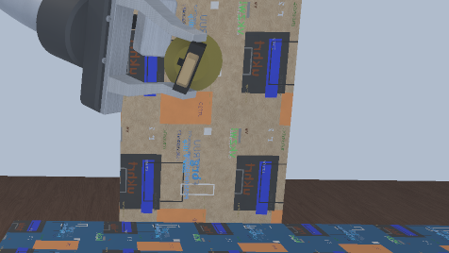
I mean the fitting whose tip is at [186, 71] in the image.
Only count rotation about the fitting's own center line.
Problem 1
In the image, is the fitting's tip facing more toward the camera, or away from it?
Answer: toward

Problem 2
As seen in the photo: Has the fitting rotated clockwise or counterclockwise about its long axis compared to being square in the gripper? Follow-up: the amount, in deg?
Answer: clockwise, 12°

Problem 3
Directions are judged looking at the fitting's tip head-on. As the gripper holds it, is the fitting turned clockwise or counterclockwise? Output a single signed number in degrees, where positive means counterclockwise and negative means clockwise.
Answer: -12
